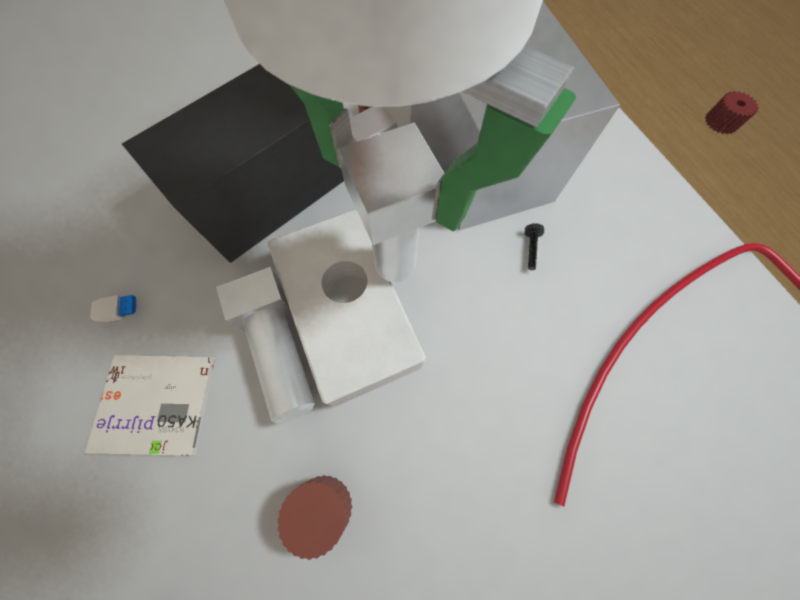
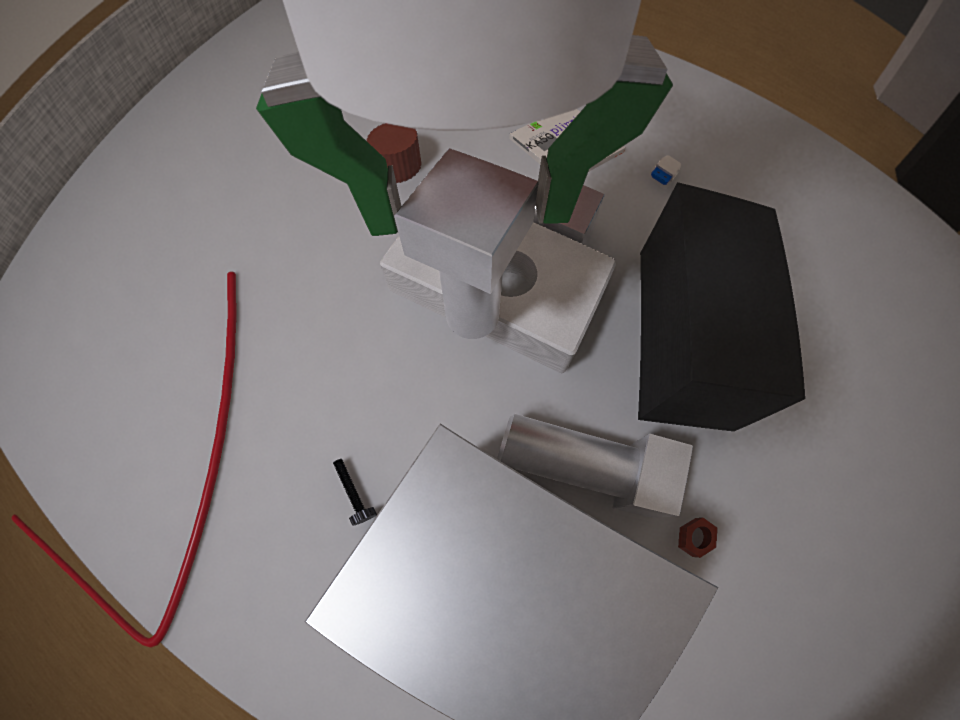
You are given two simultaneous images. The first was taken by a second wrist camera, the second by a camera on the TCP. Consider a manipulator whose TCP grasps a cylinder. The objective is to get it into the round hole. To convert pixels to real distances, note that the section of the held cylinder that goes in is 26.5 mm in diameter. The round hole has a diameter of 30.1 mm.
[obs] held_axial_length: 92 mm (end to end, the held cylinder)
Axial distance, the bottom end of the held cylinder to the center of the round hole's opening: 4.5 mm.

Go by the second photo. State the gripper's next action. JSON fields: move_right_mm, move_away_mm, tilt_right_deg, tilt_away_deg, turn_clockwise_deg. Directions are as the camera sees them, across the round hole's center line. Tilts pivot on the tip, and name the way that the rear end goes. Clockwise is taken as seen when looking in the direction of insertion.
{"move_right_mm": 18.2, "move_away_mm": 29.6, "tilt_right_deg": 0, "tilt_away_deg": 0, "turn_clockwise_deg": 0}

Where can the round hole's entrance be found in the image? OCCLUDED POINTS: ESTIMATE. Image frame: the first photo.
[344, 281]

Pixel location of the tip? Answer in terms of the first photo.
[395, 264]

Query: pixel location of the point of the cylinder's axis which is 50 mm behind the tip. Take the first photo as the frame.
[394, 222]

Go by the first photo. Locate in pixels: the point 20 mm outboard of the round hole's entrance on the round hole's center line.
[339, 268]

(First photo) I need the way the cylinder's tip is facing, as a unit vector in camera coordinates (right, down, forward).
[0.00, 0.35, 0.94]

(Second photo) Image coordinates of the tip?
[472, 316]

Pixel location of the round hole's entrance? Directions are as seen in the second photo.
[509, 272]

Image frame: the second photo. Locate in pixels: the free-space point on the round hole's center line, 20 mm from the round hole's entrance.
[512, 251]

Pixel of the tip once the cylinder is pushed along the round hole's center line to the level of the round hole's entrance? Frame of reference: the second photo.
[472, 320]

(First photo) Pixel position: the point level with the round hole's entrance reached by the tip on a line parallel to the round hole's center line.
[395, 267]
